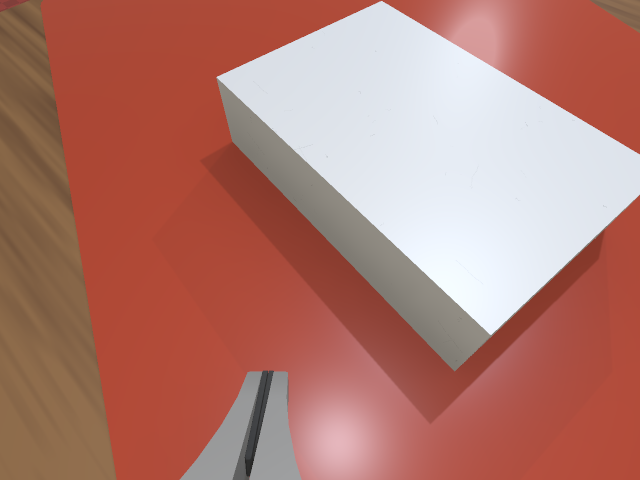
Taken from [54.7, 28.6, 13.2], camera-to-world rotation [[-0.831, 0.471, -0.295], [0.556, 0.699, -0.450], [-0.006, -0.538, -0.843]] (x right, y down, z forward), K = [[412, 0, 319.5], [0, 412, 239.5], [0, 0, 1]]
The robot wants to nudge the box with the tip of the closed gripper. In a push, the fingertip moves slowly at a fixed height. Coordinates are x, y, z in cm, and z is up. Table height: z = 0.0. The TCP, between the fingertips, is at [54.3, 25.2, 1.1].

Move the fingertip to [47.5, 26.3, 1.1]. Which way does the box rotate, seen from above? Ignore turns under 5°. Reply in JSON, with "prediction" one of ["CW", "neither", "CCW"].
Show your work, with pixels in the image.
The push goes from [268, 378] to [468, 285].
In the image, it goes mostly right.
The center of mass is at [411, 153]. Projected to the push's height, it's at [408, 164].
The push's line passes below the center of mass.
Pushing right, below the center of mass, turns it counterclockwise.
Answer: {"prediction": "CCW"}
